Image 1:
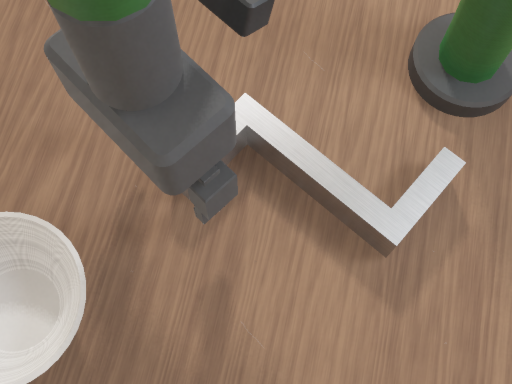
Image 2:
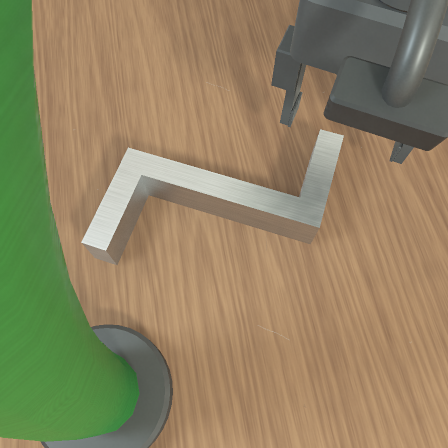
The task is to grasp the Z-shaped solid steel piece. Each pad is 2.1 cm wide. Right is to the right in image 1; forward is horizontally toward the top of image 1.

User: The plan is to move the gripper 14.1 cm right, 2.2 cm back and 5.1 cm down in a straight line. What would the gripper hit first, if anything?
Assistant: The Z-shaped solid steel piece
